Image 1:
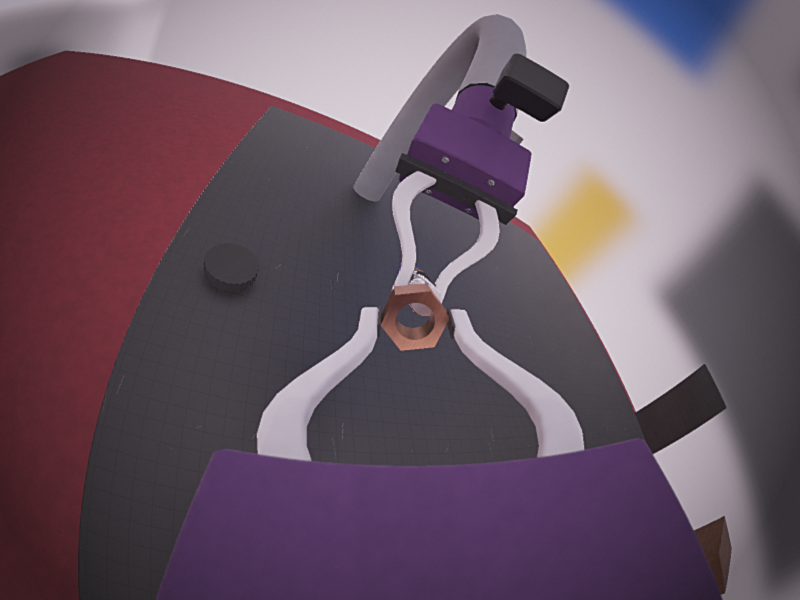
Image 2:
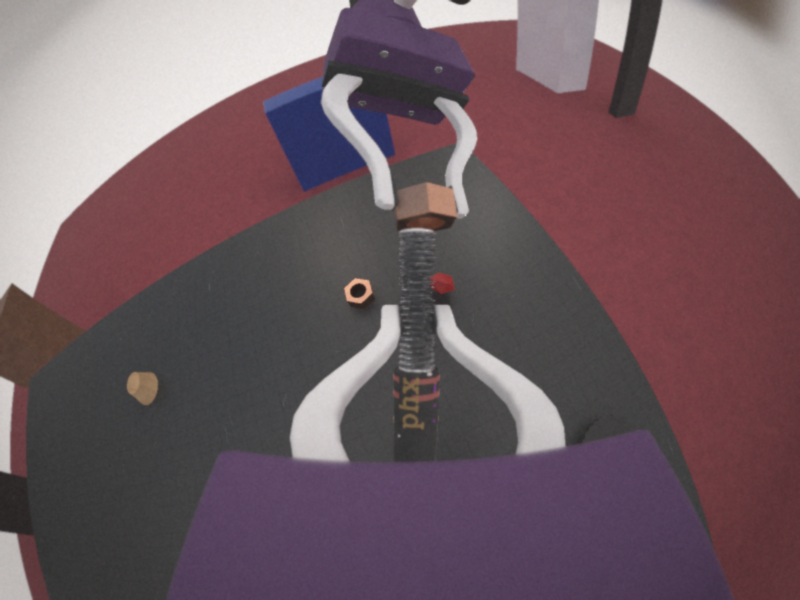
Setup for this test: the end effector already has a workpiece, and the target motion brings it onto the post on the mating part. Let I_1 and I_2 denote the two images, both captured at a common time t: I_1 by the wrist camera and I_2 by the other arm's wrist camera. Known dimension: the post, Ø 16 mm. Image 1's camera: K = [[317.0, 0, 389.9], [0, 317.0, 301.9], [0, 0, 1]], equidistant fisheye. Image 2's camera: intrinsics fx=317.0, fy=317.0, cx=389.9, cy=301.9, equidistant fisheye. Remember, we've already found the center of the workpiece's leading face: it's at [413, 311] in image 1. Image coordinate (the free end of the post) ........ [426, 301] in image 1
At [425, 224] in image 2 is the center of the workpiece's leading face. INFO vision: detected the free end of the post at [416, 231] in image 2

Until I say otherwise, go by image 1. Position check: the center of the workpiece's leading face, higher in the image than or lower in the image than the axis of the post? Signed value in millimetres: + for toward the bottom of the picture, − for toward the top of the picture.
+3.7
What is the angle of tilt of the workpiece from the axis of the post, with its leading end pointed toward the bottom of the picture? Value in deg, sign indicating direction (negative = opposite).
-8
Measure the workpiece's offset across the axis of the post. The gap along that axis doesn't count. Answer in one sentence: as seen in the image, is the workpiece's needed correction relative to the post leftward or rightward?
Its needed correction is rightward.
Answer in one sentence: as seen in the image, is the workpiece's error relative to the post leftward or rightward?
Its error is leftward.
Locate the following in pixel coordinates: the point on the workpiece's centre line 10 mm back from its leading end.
[414, 318]
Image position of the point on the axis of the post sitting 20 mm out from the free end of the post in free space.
[431, 309]
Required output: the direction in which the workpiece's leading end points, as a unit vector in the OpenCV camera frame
[-0.01, -0.31, 0.95]
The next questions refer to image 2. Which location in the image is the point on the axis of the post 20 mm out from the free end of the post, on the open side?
[416, 187]
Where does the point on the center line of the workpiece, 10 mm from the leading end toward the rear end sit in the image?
[423, 203]
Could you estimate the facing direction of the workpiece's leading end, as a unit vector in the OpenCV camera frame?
[0.06, 0.99, -0.09]
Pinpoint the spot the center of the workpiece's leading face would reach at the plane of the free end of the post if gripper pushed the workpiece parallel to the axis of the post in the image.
[426, 234]
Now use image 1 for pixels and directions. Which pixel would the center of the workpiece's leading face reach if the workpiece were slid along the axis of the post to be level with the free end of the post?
[412, 309]
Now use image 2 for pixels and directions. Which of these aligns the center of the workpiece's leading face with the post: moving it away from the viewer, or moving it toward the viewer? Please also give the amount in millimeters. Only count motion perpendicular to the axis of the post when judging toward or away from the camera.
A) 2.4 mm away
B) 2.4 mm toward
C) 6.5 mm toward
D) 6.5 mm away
C
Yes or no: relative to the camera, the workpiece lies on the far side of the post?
Yes
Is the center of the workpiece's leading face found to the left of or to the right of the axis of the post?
right
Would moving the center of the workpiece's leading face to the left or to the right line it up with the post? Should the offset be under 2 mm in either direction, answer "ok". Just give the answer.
left
